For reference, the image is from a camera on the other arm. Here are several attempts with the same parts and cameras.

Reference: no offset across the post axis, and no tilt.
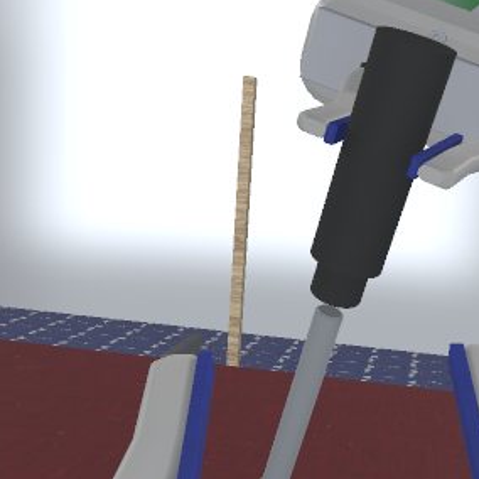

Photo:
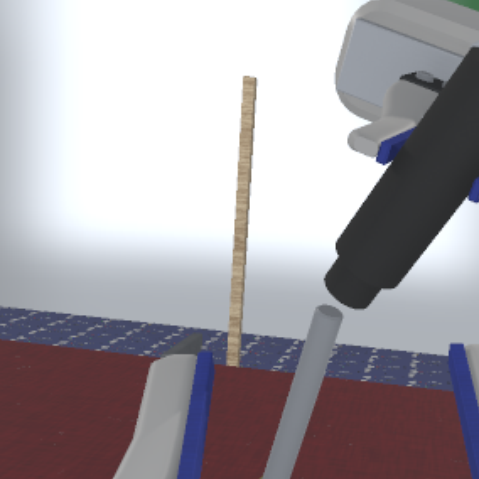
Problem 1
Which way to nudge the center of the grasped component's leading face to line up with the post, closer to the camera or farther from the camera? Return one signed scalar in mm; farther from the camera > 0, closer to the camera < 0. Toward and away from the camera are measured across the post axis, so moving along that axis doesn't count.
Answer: 2.2
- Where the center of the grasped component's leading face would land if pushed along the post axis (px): (337, 317)

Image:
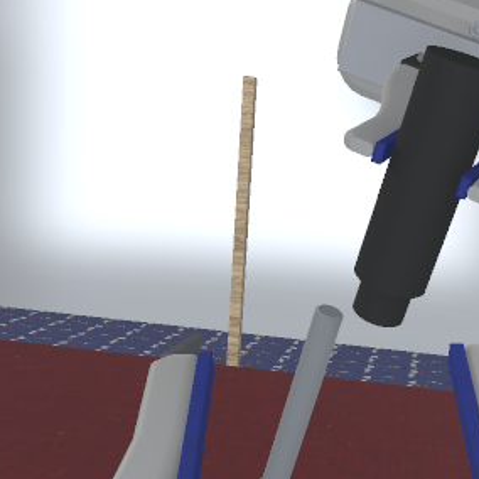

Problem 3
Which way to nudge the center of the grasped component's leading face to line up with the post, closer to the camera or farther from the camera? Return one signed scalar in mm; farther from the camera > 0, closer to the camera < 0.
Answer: 1.4
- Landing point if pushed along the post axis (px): (372, 328)

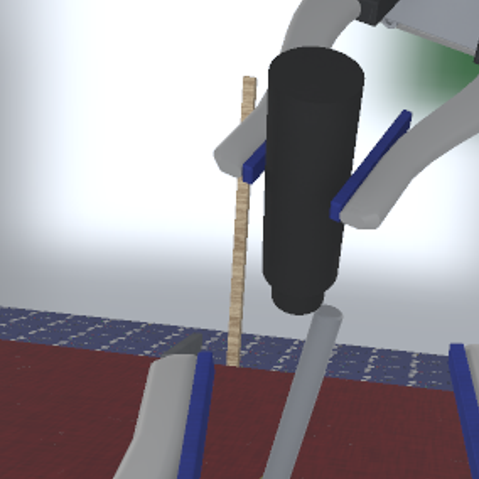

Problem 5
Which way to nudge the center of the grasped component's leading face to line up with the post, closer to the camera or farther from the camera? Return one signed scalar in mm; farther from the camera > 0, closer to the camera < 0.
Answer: 2.7
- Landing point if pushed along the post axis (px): (294, 305)

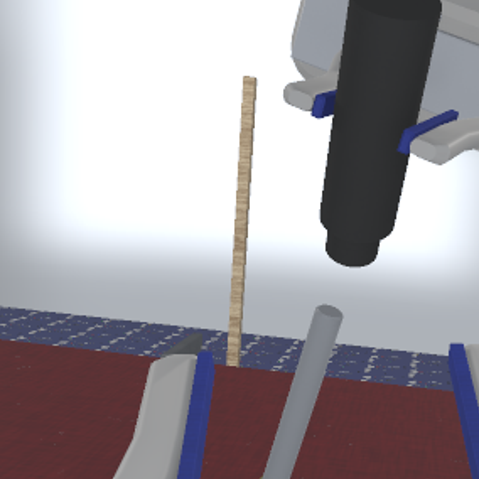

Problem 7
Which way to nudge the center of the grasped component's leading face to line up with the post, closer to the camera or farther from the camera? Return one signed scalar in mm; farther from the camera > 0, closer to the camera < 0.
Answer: -3.4
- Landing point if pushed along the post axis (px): (333, 305)
